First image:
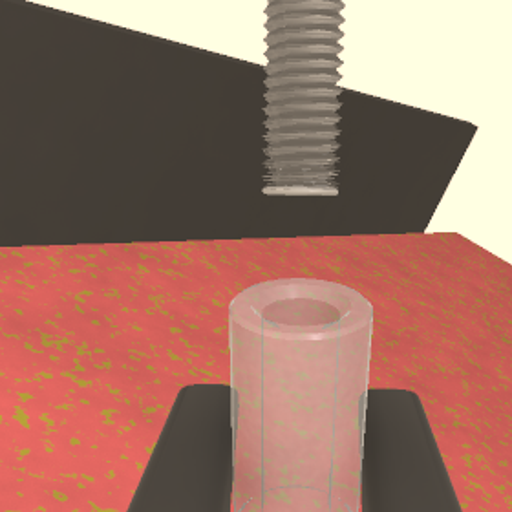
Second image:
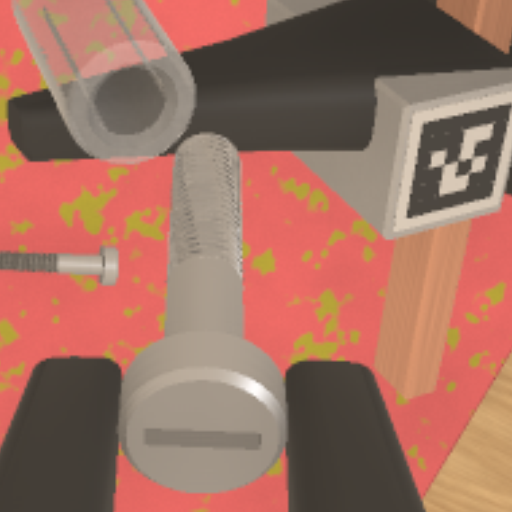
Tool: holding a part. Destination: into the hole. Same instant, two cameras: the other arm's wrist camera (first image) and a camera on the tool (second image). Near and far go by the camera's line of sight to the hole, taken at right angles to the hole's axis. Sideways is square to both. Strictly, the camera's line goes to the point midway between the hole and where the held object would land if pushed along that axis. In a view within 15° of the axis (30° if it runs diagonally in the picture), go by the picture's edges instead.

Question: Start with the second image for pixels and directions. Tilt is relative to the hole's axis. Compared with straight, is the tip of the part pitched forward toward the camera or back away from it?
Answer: The tip is pitched back away from the camera.

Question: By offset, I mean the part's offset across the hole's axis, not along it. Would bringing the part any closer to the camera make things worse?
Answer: No

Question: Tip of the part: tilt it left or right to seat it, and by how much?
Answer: Left by 16°

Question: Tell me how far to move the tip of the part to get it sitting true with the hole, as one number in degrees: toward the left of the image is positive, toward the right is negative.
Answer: 16°

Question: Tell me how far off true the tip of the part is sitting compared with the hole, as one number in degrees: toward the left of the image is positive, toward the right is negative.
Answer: -16°

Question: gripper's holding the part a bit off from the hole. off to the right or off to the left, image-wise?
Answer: to the right
